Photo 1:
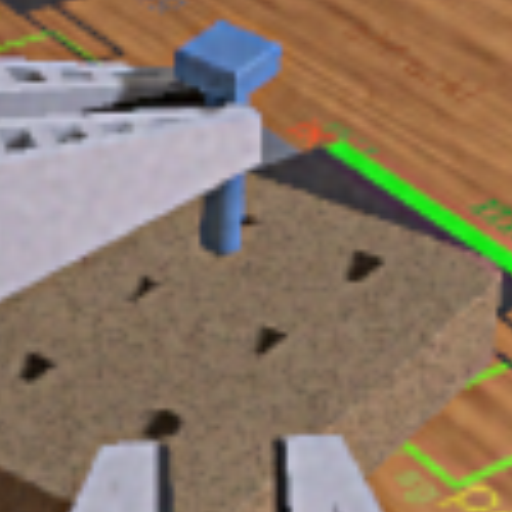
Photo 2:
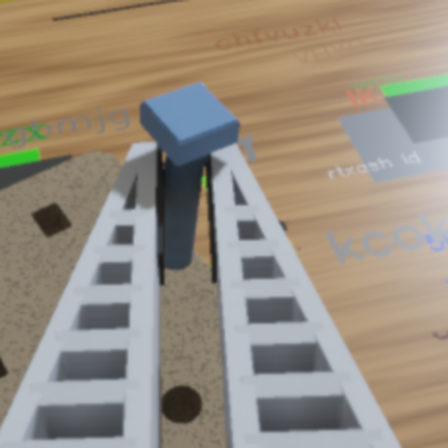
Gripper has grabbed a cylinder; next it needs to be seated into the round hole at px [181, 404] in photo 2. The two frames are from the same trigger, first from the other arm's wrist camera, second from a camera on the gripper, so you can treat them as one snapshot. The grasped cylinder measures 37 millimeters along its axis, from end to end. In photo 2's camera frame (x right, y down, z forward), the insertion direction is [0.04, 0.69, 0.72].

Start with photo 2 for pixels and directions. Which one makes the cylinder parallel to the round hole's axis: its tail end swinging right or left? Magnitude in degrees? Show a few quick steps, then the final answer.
Tip at [174, 259]
30 mm back along its center line: [186, 143]
If it were straight, that would be at [166, 143]
The difference has a component of 20.3 px right
At about 6.16 px/mm, that's 20.3 / 6.16 = 3.3 mm
Its tail end leans asin(3.3 / 30) = 6° that way, so its tip points left
Answer: left, 6 degrees

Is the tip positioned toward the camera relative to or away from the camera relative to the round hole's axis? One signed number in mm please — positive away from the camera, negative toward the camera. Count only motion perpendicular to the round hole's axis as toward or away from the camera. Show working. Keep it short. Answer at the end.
Photo 2: tip at [174, 259], round hole at [181, 404]
Photo 1: tip at [220, 246], round hole at [157, 423]
Let g be the gap along the axis, d the offset away from photo 2's camera, and s the offset to the right in photo 2
s ≈ 0.8 mm
In photo 2 it looks 26.5 mm out along the axis: 0.48 g + 0.88 d = 26.5
In photo 1 it looks 28.6 mm out along the axis: 0.8 g + 0.22 d - 0.56 s = 28.6
Solving: g = 33.0 mm, d = 12.1 mm
Answer: +12.1
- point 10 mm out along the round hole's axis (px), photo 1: [155, 376]
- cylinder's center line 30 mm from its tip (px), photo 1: [226, 86]
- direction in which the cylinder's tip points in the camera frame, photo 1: [-0.02, 0.68, 0.73]
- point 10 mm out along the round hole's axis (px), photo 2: [179, 379]
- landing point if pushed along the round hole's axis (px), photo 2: [181, 353]
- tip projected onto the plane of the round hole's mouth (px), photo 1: [222, 407]
